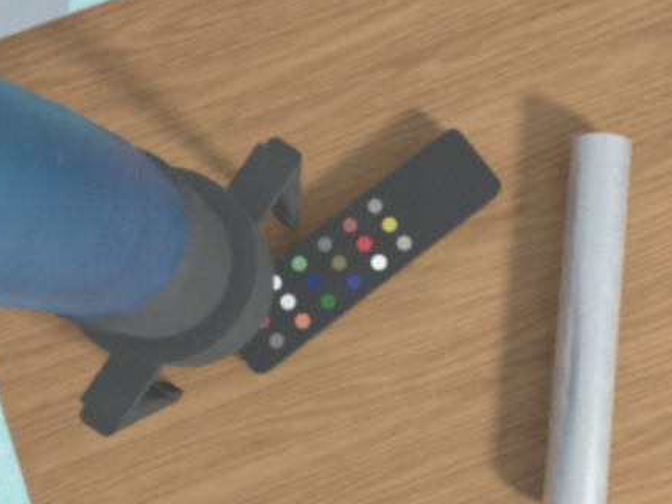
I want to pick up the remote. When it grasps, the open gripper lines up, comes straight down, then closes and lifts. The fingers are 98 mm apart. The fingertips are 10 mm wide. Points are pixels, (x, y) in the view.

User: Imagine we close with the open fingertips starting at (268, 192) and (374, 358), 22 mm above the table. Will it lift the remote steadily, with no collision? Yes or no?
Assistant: No
